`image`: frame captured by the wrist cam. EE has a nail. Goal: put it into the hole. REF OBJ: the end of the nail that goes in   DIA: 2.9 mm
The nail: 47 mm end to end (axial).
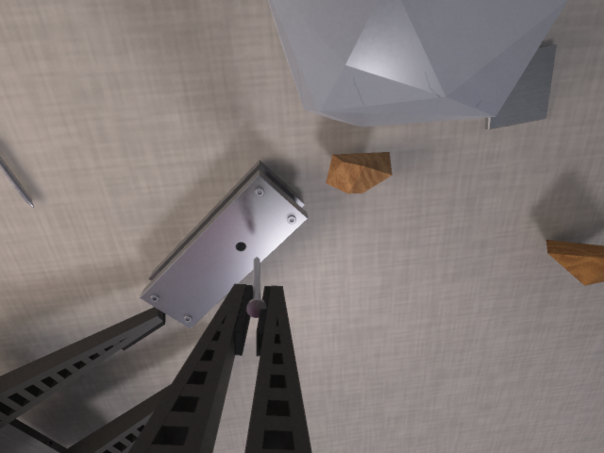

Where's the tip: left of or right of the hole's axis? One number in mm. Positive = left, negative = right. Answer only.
-7
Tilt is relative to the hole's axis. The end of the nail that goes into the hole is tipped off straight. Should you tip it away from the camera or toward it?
toward
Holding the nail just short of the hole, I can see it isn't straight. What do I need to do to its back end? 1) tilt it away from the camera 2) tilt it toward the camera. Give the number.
1
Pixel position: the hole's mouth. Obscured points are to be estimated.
[241, 246]
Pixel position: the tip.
[256, 257]
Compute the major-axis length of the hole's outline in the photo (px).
10
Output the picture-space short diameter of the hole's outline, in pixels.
9
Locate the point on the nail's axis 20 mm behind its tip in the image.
[256, 274]
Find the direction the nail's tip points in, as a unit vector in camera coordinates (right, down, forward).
[-0.12, -0.26, 0.96]
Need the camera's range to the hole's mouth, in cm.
16.8 cm
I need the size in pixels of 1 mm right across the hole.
2.2
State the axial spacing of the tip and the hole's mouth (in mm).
9
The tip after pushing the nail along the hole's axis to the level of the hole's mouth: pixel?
[257, 246]
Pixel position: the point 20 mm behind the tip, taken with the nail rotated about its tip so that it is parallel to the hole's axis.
[256, 283]
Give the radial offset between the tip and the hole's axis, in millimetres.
7
